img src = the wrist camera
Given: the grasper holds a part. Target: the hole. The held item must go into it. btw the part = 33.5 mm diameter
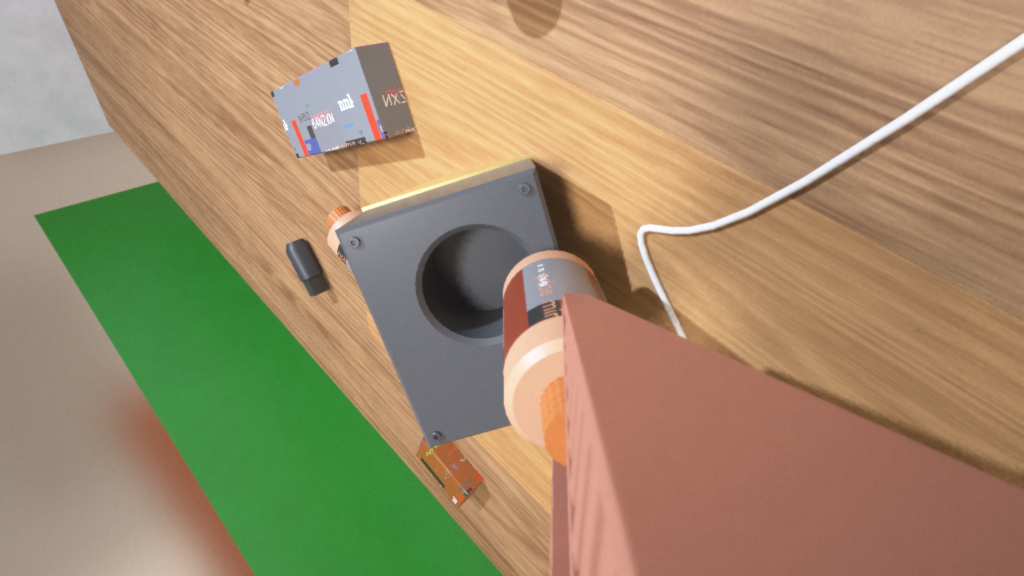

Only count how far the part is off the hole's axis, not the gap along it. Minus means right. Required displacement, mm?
24.5 mm

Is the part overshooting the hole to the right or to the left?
right

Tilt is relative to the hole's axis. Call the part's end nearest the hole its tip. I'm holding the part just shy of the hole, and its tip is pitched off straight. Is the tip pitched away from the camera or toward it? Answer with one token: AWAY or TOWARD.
TOWARD

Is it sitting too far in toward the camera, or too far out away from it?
Too far out away from it

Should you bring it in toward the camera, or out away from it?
In toward the camera
